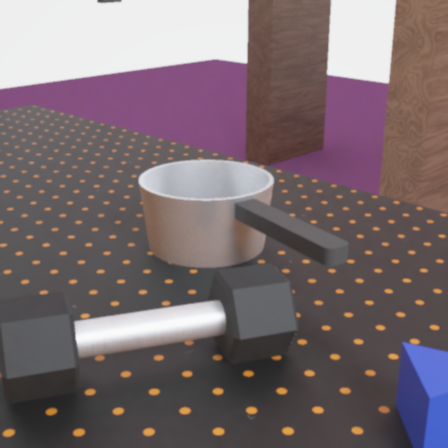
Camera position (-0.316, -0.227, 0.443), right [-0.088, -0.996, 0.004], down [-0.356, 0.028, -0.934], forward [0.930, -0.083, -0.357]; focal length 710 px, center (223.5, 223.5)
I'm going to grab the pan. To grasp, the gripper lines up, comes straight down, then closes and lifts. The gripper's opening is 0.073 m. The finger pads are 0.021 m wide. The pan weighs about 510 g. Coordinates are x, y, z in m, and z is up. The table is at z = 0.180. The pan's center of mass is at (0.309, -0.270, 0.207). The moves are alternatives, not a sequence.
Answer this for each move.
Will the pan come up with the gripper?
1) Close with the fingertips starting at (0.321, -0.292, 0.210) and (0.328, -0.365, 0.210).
Yes.
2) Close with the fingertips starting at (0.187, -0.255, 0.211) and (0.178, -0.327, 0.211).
No.
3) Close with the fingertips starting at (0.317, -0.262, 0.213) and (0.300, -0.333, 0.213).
Yes.
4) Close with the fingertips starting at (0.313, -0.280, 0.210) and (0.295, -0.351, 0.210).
Yes.
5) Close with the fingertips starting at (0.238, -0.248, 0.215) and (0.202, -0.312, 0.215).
No.
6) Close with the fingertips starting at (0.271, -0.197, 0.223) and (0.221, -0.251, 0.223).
No.
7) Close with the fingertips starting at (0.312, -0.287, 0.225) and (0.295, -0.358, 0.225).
Yes.
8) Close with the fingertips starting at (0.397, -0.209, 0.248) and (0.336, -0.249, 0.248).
No.
